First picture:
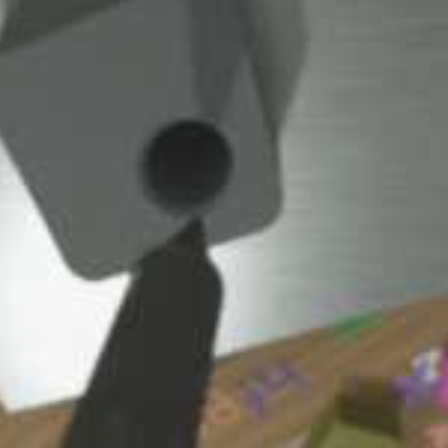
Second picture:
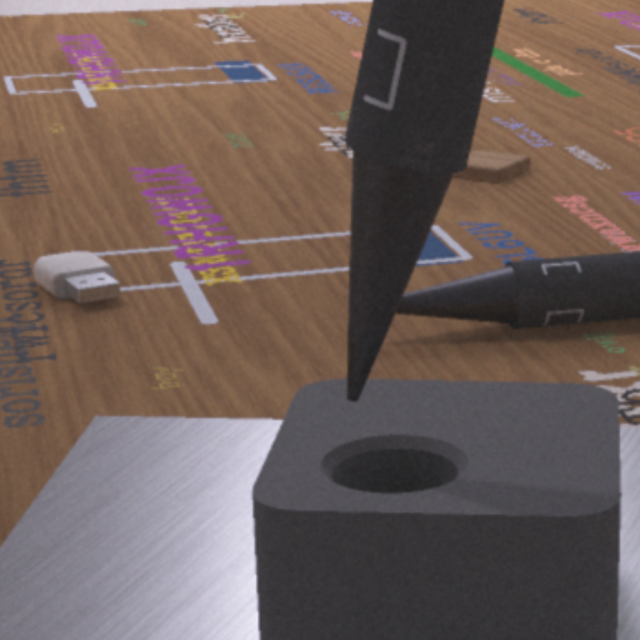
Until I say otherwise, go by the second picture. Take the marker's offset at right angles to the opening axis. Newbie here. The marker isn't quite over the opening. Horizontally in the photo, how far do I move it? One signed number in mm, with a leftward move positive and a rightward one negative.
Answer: -6.4 mm

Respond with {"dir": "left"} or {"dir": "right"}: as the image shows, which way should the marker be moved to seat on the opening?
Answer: {"dir": "right"}

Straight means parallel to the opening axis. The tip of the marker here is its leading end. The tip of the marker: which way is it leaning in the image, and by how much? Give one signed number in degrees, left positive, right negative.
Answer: 13°

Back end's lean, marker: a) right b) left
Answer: a
